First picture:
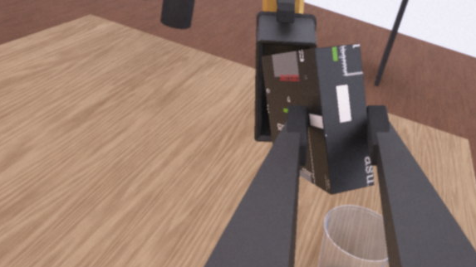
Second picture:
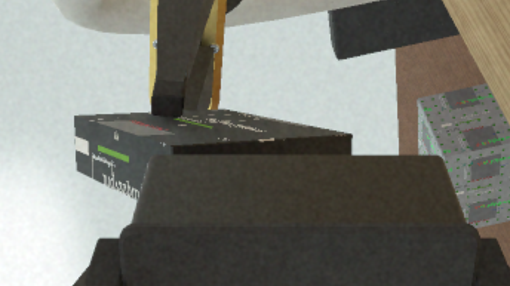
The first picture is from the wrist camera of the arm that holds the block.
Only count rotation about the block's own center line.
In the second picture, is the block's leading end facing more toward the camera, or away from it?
toward
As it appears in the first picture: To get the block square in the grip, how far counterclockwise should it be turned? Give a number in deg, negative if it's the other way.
-7
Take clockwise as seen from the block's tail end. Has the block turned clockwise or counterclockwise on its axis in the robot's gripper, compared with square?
counterclockwise
